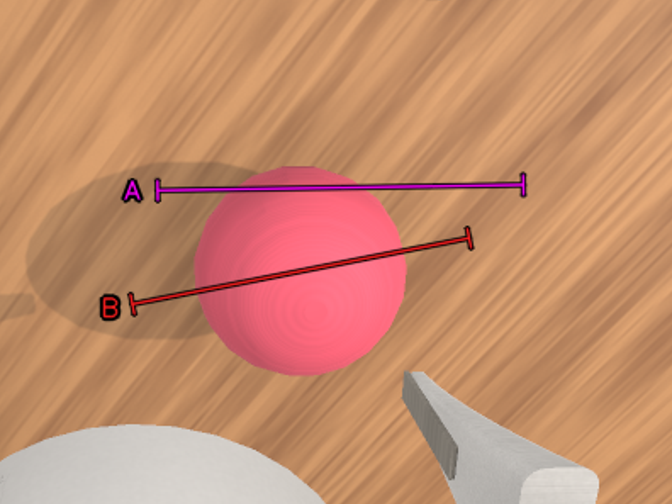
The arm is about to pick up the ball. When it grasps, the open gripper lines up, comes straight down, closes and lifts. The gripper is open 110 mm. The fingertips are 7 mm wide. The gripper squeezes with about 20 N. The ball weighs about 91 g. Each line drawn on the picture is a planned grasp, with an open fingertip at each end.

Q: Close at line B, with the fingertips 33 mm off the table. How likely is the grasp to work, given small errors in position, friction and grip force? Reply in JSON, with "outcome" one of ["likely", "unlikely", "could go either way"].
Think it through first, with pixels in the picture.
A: Open fingertips: (132, 304) and (469, 238)
Way in: clear.
The fingers overlap it by 34 mm from their tips.
Width at the pads: 66 mm
Once gripped, the pads press on it head-on.
Weight: about 91 g
Center of mass: (297, 270), 1 mm horizontally from the middle of where it's gripped
The pads can hold that.
Answer: {"outcome": "likely"}
